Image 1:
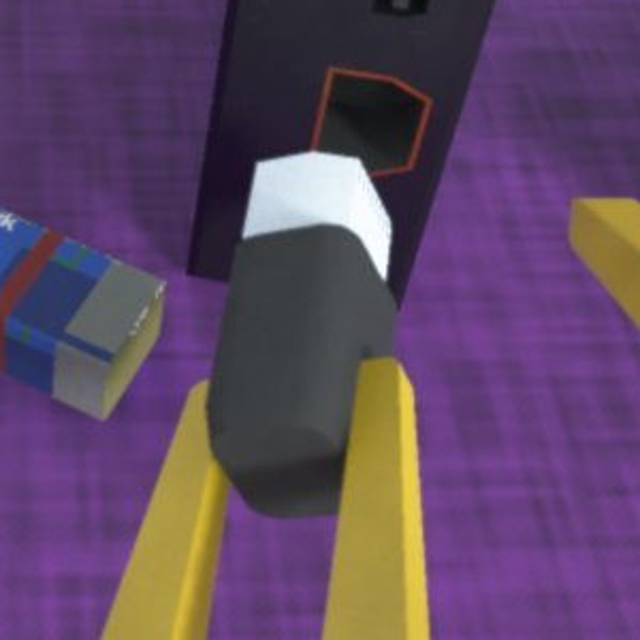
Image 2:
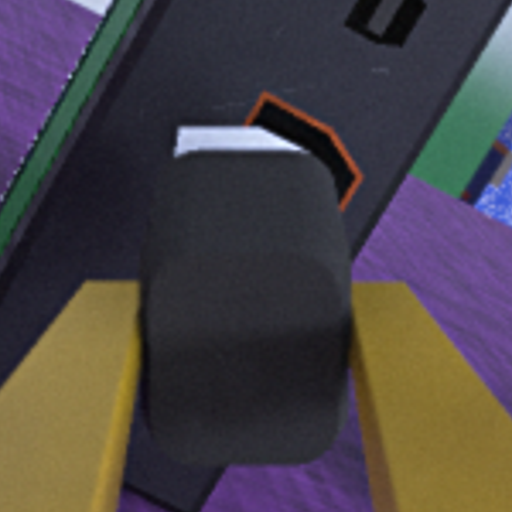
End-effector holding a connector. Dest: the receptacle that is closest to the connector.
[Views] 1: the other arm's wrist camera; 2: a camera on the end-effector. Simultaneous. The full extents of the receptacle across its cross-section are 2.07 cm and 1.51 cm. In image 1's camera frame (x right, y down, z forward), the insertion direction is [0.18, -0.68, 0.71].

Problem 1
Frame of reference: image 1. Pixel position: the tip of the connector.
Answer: [328, 199]
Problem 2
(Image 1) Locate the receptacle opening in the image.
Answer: [369, 127]
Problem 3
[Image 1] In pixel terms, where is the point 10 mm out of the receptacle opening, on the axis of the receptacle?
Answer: [366, 170]
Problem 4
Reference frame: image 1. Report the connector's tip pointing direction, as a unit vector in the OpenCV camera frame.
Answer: [0.22, -0.69, 0.70]
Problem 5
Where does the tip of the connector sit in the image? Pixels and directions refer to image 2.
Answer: [245, 213]
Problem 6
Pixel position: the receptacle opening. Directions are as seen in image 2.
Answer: [276, 197]
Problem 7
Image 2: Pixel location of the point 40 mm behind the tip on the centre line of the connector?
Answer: [245, 325]
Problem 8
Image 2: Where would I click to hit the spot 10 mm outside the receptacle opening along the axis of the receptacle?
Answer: [281, 218]
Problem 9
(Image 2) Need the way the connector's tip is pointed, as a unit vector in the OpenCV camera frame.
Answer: [0.00, -0.26, 0.97]
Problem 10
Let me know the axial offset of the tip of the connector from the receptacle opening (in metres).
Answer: 0.0176 m
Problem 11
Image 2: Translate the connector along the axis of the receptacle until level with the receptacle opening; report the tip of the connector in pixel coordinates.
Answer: [239, 176]
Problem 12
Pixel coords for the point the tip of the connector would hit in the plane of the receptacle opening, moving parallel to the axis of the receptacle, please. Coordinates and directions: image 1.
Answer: [335, 121]
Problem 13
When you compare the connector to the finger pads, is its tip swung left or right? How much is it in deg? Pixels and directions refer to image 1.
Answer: 0°
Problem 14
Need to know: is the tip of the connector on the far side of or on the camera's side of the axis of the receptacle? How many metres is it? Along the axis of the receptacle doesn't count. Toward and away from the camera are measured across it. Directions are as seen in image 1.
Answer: camera's side, 0.0006 m
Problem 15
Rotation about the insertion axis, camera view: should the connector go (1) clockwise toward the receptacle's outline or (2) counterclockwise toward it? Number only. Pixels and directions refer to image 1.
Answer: 1
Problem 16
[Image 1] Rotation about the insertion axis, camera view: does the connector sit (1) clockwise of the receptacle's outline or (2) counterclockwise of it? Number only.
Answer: 2
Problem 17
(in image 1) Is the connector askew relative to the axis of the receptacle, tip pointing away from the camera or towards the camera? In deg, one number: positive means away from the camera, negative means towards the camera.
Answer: -1
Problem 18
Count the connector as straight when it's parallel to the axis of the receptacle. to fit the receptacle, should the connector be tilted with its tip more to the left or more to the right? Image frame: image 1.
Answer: left
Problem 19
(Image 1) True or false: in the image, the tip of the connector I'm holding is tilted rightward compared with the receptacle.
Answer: True
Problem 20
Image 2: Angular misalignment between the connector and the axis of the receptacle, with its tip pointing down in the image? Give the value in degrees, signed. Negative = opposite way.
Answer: 0
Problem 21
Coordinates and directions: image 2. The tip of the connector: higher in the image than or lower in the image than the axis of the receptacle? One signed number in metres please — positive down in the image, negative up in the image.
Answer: -0.0027
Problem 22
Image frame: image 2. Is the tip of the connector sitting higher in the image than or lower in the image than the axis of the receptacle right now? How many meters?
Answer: higher, 0.0027 m
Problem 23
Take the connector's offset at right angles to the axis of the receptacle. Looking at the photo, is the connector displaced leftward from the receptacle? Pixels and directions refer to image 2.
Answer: Yes
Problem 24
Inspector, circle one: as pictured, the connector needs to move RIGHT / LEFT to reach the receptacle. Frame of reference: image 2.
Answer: Right
